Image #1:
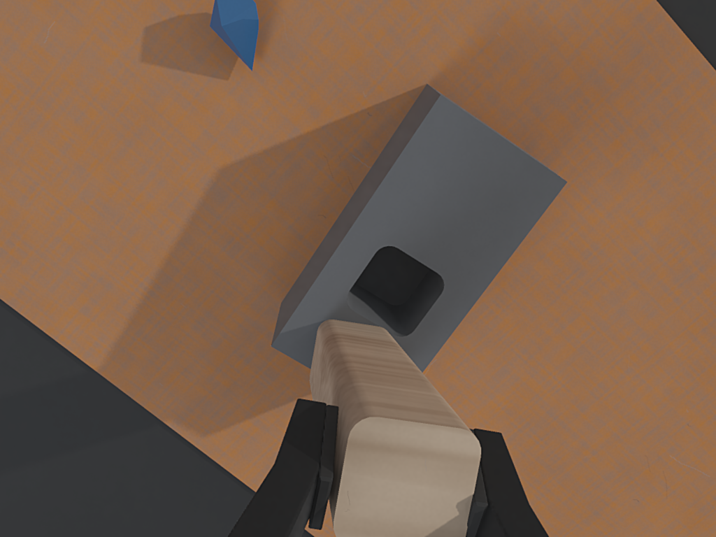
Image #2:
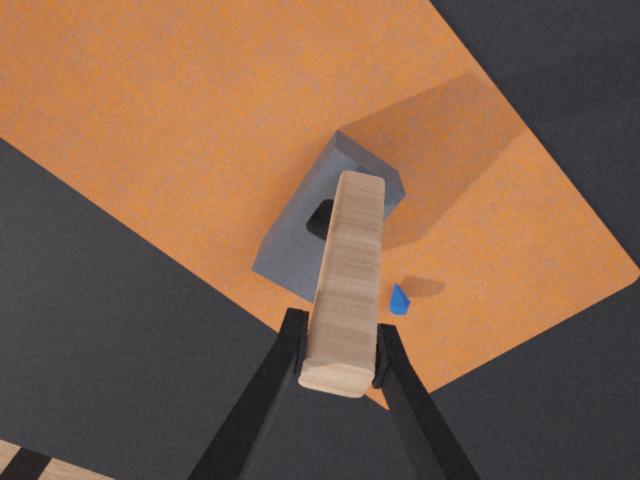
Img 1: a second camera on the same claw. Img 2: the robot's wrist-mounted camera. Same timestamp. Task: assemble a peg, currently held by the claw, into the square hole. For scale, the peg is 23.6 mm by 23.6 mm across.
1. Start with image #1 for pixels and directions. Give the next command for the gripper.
Tilt the peg's rear end 6° left and 14° to the far side, pivoting on its tip. Twist it 23° clockwise, as seen from its rear end. Move the peg 16 mm right and 20 mm to the near side. Then slide it straight in.

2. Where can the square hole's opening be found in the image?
[395, 292]

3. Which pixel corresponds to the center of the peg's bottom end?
[350, 359]

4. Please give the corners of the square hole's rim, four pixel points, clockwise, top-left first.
[384, 239], [450, 281], [405, 342], [340, 303]

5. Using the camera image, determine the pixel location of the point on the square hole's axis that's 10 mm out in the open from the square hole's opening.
[397, 304]

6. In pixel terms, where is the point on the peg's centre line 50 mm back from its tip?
[369, 402]

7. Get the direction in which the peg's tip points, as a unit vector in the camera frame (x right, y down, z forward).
[-0.11, -0.09, 0.99]

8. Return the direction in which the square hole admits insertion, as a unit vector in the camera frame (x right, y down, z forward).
[-0.01, -0.33, 0.94]

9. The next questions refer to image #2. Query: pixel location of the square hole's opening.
[332, 223]

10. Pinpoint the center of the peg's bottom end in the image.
[359, 191]

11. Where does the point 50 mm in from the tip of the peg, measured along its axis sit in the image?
[350, 261]

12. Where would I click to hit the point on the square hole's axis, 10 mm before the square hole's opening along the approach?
[331, 232]

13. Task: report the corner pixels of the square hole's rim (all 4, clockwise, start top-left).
[326, 195], [362, 218], [337, 248], [302, 228]

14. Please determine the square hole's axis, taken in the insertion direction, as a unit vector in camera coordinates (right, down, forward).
[0.06, -0.51, 0.86]

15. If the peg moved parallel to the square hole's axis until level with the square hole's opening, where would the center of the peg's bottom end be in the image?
[359, 189]

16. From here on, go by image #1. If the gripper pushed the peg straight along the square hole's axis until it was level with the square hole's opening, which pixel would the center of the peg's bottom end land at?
[350, 354]
